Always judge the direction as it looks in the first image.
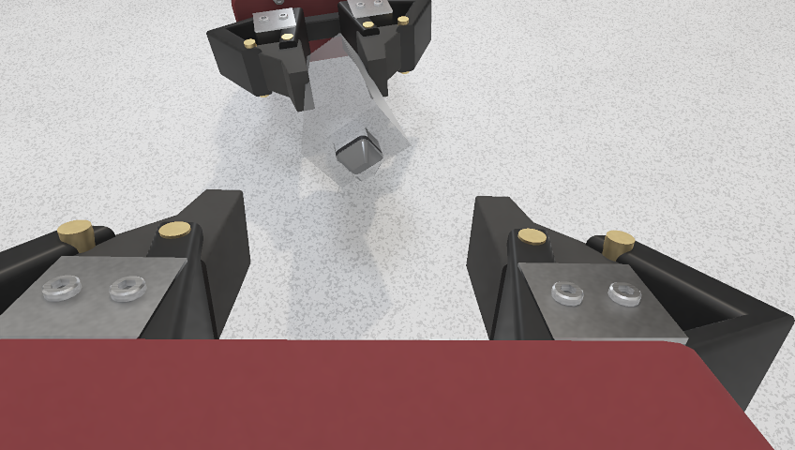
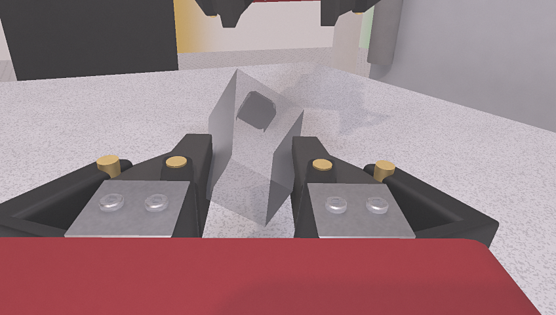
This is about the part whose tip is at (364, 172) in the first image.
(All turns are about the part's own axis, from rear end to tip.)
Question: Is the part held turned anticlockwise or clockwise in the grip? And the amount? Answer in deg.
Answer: anticlockwise, 30°

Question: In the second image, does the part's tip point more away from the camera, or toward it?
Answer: away
